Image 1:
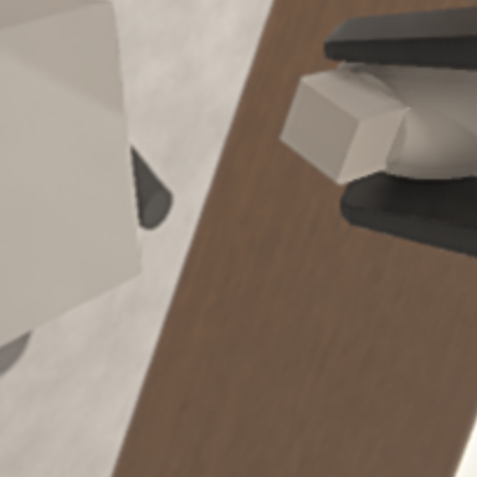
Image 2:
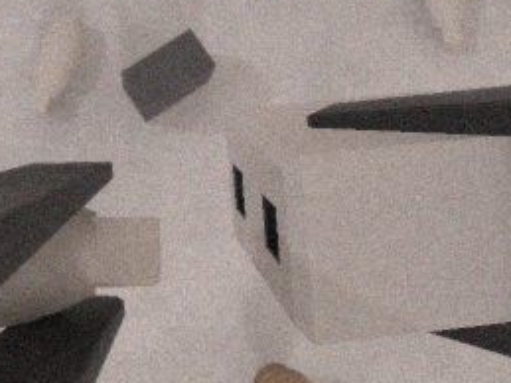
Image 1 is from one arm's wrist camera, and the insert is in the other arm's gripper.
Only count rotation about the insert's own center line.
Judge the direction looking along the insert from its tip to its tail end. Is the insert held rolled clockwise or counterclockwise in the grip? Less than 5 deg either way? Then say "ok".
Clockwise
